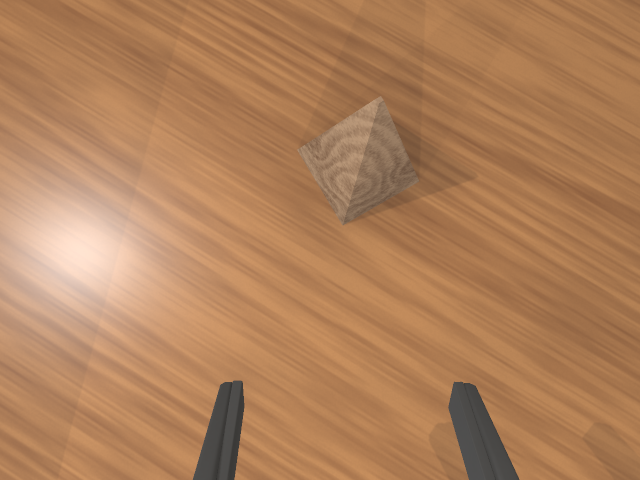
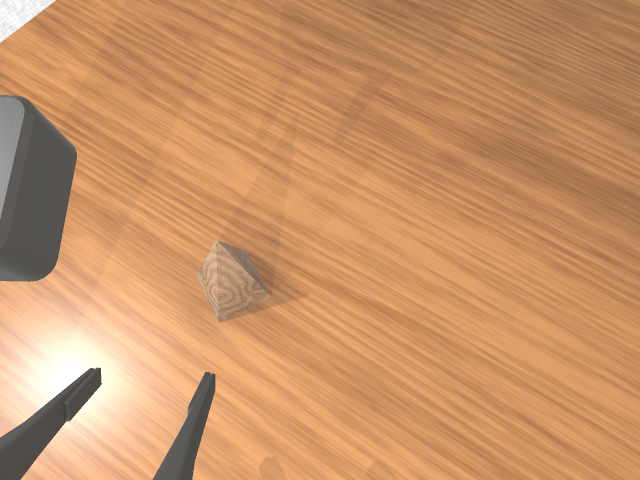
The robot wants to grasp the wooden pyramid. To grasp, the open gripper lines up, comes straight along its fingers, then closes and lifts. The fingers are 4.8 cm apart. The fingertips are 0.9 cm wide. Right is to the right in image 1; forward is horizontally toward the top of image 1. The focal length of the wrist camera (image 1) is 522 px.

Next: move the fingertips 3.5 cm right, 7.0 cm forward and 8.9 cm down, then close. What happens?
A finger hits the wooden pyramid on the way in.
